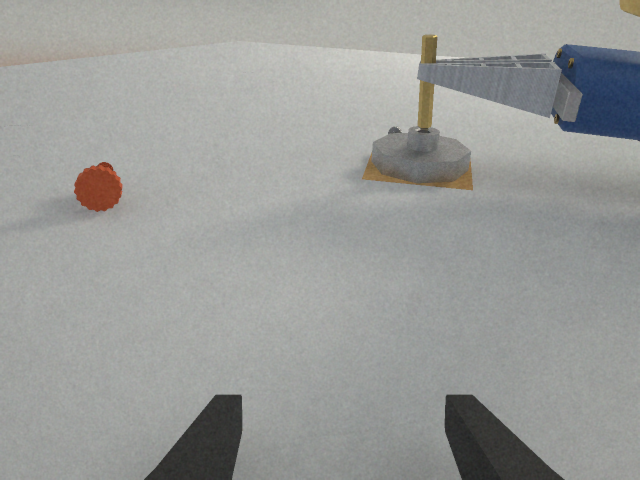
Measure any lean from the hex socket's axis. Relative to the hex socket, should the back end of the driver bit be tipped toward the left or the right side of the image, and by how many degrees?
Toward the right side, 3.0 degrees
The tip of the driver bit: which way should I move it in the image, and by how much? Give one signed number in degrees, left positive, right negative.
3.0°
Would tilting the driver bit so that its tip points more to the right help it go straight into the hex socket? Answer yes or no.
no
